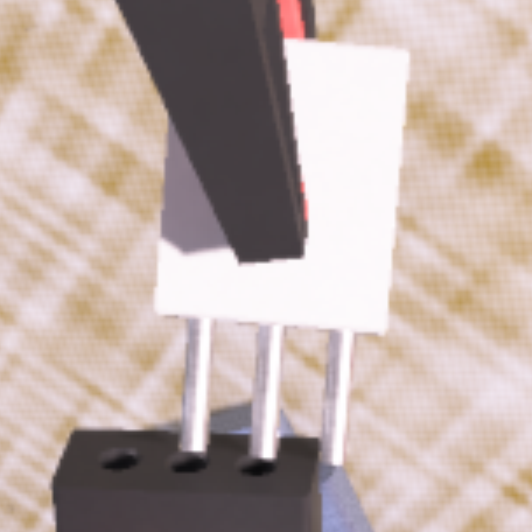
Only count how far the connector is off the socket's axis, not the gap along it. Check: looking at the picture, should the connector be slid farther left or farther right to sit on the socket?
Farther left
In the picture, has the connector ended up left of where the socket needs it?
No
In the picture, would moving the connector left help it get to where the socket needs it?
Yes
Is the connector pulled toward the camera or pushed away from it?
pulled
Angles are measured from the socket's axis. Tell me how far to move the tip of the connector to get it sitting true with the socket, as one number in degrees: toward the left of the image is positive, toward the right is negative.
-7.2°
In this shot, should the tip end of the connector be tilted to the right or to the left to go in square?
It should be tilted to the right.
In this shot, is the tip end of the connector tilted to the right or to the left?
It's tilted to the left.
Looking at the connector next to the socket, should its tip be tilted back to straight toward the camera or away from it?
Its tip should be tilted back away from the camera.
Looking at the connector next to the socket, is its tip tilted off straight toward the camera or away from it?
Its tip is tilted off toward the camera.
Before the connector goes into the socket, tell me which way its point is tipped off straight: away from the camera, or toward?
Toward
